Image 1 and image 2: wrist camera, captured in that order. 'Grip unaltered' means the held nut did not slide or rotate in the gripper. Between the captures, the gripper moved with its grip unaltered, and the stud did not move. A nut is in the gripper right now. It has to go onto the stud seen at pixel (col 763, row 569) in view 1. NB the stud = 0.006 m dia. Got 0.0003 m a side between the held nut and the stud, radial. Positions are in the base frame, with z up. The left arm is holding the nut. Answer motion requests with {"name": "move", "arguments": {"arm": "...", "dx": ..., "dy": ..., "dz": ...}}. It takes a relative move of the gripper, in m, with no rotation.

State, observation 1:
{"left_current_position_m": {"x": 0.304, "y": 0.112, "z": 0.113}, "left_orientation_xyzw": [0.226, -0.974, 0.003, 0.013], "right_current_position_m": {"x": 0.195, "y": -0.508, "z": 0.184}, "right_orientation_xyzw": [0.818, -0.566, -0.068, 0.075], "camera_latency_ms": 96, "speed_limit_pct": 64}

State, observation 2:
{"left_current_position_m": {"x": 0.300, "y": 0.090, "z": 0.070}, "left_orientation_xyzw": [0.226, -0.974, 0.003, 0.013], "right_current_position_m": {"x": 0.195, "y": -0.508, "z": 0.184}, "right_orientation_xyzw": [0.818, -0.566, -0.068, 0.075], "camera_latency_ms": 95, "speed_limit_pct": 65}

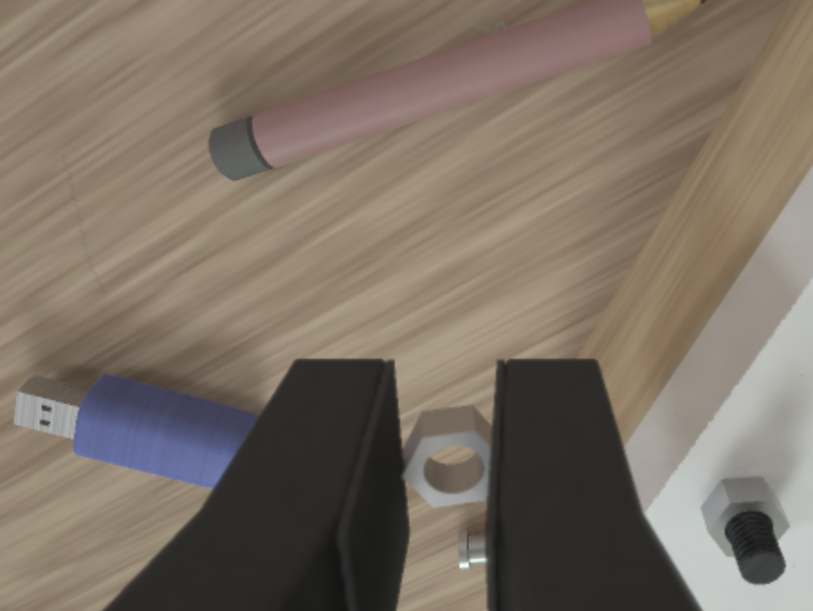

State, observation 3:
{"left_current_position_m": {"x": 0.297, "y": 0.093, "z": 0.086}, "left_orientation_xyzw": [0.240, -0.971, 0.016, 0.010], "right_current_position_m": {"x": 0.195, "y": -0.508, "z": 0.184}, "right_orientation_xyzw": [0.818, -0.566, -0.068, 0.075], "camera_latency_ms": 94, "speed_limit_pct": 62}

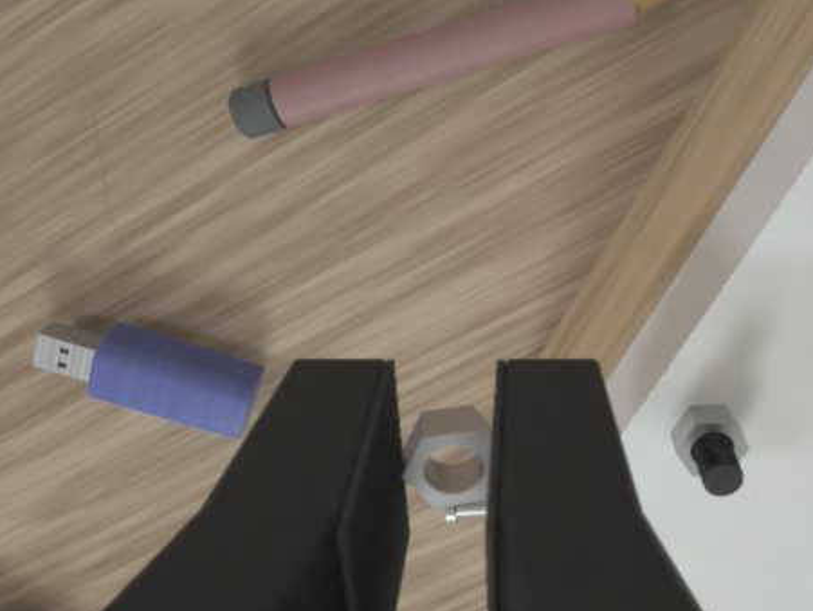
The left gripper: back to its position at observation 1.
{"name": "move", "arguments": {"arm": "left", "dx": 0.007, "dy": 0.019, "dz": 0.027}}
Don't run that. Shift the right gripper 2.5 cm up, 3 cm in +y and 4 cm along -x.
{"name": "move", "arguments": {"arm": "right", "dx": -0.040, "dy": 0.030, "dz": 0.025}}
